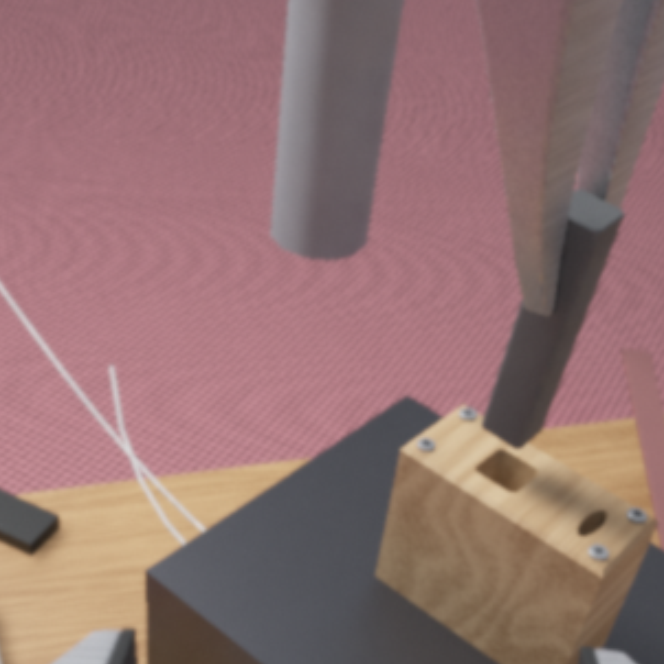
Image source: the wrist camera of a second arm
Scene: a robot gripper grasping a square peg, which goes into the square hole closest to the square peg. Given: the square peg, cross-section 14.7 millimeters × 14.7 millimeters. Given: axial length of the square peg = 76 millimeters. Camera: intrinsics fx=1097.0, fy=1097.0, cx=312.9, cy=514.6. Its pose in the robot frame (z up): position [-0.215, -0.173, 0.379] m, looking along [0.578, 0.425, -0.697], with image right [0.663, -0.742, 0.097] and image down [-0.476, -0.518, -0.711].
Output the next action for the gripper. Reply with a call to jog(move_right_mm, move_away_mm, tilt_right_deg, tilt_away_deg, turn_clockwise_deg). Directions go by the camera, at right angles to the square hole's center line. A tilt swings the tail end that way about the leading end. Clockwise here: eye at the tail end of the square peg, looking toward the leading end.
jog(2.3, -1.1, -3, 3, 1)

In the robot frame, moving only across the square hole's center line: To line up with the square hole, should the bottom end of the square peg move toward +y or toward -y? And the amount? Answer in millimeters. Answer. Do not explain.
-y, 2.6 mm

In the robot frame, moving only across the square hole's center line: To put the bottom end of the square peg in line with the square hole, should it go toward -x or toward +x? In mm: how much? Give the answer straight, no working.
-x, 0.1 mm

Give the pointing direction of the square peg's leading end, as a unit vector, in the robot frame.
[0.02, 0.06, -1.00]

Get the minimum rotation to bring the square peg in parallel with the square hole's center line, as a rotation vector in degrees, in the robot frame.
[-3, 1, 0]

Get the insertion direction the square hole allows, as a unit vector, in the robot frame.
[0.00, 0.00, -1.00]
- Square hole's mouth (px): [507, 470]
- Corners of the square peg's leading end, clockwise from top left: [480, 427], [505, 406], [542, 429], [517, 451]
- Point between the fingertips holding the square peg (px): [560, 297]
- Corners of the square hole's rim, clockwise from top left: [471, 469], [500, 446], [541, 471], [513, 495]
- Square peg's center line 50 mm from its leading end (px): [559, 293]
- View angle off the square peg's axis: 49.8°
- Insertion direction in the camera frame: [-0.10, 0.71, 0.70]
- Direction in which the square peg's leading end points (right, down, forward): [-0.13, 0.67, 0.73]

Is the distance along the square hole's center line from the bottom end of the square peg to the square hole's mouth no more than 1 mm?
No
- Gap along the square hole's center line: 15.4 mm
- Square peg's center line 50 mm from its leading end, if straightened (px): [552, 287]
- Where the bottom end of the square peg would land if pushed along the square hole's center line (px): [500, 466]
